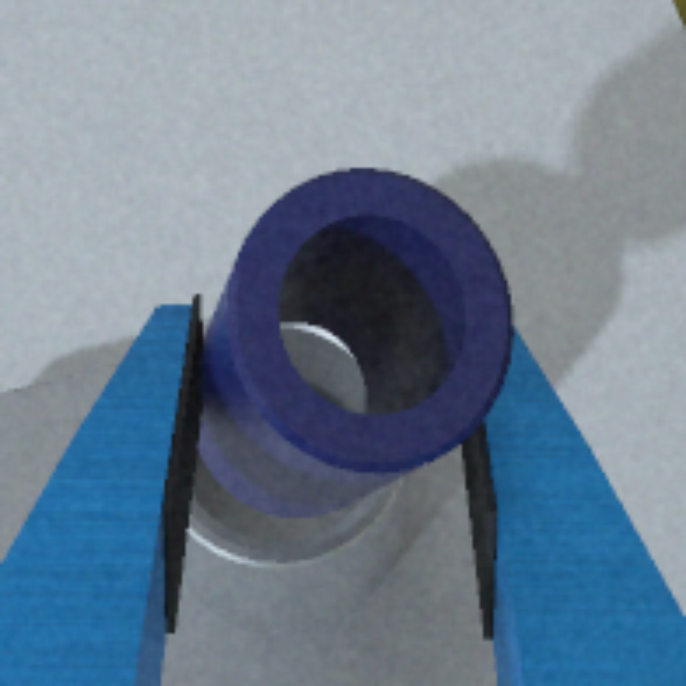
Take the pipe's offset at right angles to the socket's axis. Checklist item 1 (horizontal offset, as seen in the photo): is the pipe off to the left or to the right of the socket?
Right

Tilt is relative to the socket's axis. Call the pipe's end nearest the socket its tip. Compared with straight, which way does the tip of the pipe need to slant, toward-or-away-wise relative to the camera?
Toward the camera

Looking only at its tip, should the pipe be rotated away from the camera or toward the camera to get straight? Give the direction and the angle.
Toward the camera, 16°

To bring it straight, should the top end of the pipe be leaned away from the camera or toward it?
Lean it 16 degrees away from the camera.

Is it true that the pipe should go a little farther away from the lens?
Yes

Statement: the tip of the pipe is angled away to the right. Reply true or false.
false

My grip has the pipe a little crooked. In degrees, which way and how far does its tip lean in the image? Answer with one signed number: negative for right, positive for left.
7°

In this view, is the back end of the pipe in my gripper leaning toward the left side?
No
